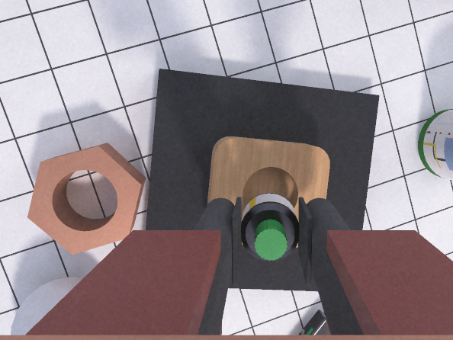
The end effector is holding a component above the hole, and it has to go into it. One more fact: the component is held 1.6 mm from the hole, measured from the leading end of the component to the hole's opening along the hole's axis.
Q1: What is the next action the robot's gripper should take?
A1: Swing the component's back end 9.7° to the right, pivoting on its leading end. Move the component 0.9 mm to the right and 9.1 mm toward the top of the picture. Then push it straight in.
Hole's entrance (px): (270, 195)
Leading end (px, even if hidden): (269, 217)
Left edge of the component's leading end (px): (247, 217)
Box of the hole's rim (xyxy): [242, 167, 298, 222]
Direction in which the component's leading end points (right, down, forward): [0.00, -0.12, 0.99]
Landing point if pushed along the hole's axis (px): (268, 217)
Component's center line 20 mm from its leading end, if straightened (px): (279, 230)
